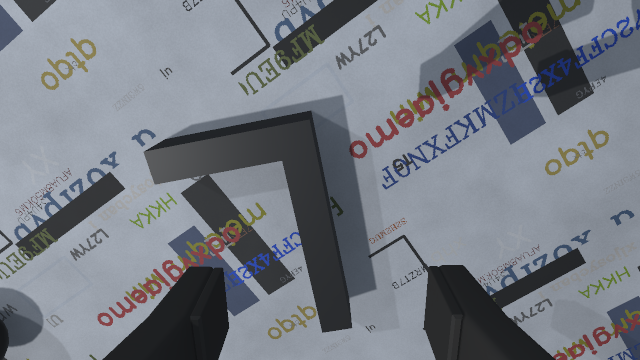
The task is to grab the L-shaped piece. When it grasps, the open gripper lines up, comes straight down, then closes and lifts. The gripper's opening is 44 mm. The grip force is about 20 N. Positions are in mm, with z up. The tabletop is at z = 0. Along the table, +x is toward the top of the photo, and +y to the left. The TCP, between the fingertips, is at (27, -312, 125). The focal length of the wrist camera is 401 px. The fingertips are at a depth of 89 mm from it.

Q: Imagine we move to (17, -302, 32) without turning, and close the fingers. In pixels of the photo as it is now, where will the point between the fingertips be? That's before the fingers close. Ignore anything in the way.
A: (304, 193)

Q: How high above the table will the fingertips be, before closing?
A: 32 mm

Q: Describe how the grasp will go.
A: The fingers miss it, and close on air.

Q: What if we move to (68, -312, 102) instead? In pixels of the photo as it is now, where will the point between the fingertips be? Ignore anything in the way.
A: (326, 95)

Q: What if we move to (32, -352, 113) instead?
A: (492, 251)

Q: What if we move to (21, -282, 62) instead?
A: (245, 211)

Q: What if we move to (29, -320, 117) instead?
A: (361, 270)

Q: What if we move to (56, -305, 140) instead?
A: (288, 202)

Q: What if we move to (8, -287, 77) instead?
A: (255, 261)

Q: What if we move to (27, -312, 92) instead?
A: (325, 232)
